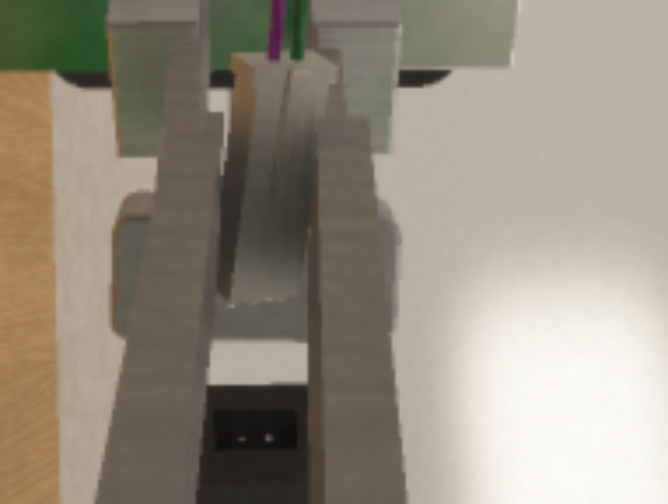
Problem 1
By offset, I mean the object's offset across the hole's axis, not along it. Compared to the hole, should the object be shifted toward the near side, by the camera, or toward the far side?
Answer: Toward the near side, 9 mm.
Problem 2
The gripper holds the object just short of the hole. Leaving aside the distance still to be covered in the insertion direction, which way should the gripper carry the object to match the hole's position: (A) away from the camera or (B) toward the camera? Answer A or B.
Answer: B
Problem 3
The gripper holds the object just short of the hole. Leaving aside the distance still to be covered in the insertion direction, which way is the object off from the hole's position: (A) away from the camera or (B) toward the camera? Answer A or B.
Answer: A
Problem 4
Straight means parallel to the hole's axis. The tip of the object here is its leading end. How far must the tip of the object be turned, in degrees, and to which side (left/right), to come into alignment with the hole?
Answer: 7 degrees, right
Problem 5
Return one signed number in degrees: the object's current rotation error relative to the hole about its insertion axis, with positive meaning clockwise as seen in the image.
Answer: -26
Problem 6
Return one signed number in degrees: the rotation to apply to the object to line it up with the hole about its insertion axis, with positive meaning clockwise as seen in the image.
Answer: 26
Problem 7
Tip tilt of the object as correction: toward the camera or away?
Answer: As correction, the tip should be tilted 12° away from the camera.
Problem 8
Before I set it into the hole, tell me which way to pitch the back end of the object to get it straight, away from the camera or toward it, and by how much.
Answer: Toward the camera by 12°
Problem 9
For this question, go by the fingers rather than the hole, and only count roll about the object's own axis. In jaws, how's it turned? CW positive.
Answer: -28°
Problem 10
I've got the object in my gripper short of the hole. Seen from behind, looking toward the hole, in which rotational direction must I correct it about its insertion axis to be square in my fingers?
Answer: Clockwise
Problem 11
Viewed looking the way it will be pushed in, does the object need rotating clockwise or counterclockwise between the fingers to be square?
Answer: clockwise
